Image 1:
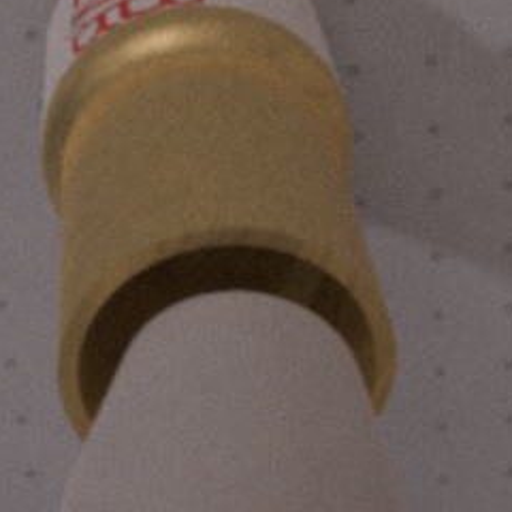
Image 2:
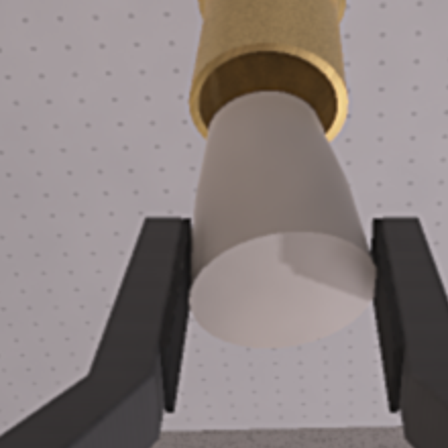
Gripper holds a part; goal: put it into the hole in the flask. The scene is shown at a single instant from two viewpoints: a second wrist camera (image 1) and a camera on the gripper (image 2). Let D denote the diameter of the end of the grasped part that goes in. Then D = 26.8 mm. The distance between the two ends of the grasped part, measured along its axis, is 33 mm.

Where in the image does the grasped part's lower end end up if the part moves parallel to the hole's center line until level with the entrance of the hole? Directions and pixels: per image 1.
(234, 353)

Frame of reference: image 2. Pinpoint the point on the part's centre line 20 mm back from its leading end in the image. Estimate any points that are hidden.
(275, 221)

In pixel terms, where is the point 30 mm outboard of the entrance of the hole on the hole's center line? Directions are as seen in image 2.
(263, 235)

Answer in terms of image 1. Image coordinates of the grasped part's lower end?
(240, 393)

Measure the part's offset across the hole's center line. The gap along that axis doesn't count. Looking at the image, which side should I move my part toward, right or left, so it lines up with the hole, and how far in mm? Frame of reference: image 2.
Right, 0.6 mm

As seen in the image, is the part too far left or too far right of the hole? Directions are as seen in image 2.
Too far left

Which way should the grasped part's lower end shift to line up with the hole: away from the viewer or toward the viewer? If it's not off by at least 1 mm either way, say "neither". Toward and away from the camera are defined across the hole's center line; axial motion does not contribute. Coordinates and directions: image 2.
toward

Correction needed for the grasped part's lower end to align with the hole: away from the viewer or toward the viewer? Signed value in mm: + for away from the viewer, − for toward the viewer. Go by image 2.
-1.9

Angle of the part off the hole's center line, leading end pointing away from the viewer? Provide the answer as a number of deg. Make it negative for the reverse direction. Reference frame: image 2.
-1

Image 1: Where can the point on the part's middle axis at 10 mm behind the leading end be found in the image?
(236, 473)

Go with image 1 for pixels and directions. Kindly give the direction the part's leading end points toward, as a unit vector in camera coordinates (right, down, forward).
[0.09, -0.40, 0.91]

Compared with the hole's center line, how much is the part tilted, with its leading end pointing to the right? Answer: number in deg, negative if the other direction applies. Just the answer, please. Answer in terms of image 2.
-7

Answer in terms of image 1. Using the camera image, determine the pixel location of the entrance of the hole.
(227, 370)

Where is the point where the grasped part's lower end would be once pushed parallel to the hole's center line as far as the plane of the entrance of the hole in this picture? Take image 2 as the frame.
(264, 114)

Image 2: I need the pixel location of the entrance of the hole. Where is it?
(268, 106)

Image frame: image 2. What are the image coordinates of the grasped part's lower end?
(264, 133)

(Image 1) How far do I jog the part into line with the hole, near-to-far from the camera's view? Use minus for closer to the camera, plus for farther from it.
+1.8 mm

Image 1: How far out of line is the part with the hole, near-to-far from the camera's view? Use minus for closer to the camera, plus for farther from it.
-1.8 mm

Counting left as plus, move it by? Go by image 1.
0.8 mm

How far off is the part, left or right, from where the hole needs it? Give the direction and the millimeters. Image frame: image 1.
0.8 mm right
